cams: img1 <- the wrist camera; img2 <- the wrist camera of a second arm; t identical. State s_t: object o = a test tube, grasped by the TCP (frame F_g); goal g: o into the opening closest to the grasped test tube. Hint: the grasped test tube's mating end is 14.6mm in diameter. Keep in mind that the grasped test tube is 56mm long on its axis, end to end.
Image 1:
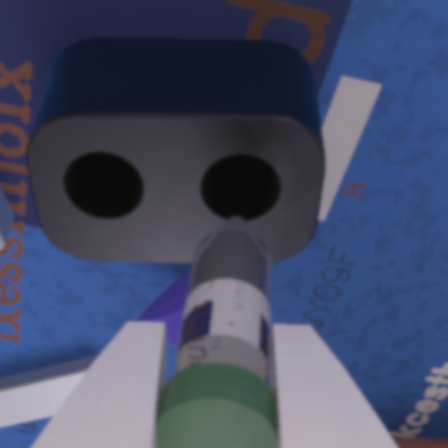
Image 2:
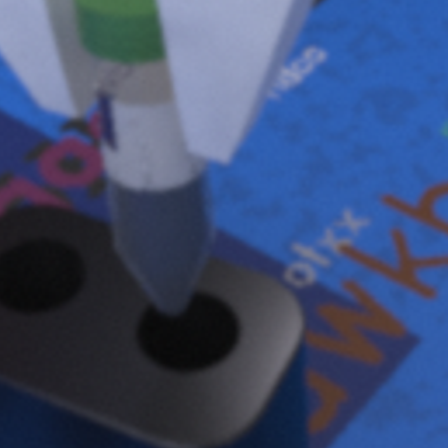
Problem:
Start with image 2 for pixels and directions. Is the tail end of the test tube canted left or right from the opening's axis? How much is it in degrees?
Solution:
0.0 deg
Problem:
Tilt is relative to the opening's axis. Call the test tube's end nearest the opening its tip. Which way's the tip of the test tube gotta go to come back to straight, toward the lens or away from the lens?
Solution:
Away
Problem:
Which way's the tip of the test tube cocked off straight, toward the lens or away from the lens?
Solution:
Toward
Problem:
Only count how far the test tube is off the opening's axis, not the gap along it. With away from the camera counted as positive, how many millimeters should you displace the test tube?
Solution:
1.8 mm
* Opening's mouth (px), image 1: (240, 189)
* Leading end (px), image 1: (236, 224)
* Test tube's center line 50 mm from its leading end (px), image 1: (218, 409)
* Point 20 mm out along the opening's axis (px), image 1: (240, 254)
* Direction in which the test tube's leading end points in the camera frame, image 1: [0.09, -0.69, 0.71]
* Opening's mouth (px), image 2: (188, 330)
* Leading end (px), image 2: (172, 306)
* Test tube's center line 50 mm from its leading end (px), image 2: (141, 22)
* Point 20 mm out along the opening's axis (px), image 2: (179, 239)
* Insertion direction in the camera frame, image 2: [0.11, 0.80, 0.59]
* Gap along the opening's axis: 7.9 mm
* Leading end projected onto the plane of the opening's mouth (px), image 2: (176, 341)
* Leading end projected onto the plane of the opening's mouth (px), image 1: (236, 199)
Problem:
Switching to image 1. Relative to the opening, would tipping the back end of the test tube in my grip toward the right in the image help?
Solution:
Yes
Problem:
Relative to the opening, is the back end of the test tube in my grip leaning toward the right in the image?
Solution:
No
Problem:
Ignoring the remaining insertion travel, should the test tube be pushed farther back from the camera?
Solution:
No.
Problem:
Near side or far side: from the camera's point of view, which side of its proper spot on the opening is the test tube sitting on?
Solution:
Far side
